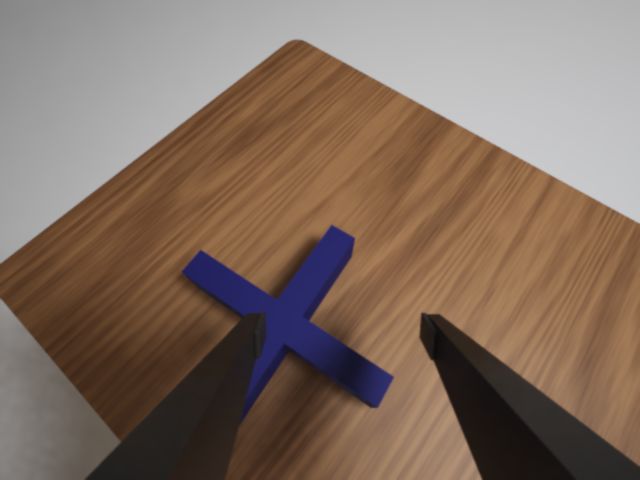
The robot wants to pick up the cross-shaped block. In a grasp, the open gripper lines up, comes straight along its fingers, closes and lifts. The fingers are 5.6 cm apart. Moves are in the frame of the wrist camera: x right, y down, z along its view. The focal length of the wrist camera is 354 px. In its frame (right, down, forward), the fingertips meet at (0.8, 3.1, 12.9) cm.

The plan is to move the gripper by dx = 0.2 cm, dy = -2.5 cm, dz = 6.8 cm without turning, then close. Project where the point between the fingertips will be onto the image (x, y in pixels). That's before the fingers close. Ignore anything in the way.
(338, 250)

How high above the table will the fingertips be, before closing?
1.2 cm

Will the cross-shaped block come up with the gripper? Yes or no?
Yes

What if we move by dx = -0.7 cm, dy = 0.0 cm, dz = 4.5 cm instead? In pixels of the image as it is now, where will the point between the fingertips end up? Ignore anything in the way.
(322, 302)

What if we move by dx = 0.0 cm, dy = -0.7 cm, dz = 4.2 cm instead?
(337, 289)
